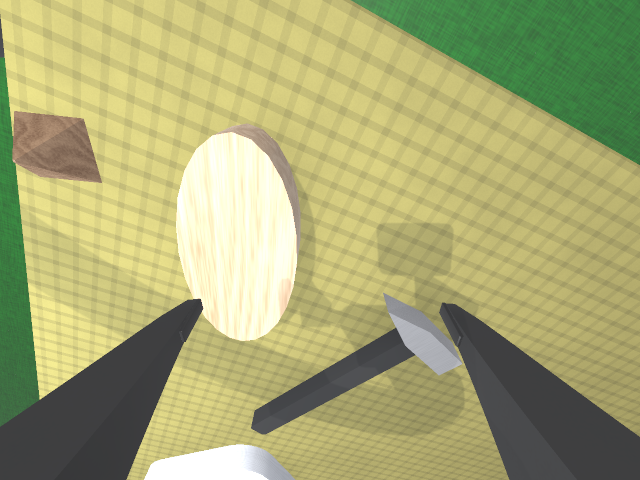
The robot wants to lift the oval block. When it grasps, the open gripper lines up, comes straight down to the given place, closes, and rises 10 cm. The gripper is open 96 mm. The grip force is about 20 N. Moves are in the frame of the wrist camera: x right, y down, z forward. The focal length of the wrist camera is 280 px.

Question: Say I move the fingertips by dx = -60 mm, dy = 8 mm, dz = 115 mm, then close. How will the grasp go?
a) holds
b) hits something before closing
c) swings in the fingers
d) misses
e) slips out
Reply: a

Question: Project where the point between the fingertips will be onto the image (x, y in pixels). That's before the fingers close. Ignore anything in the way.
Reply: (246, 281)

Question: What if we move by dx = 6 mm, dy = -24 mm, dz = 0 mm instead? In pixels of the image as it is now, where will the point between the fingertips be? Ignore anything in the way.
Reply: (335, 246)

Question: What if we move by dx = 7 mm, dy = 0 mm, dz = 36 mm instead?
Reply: (334, 289)

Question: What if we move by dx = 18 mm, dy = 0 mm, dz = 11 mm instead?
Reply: (361, 299)

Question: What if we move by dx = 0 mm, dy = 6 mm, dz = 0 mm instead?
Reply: (321, 321)
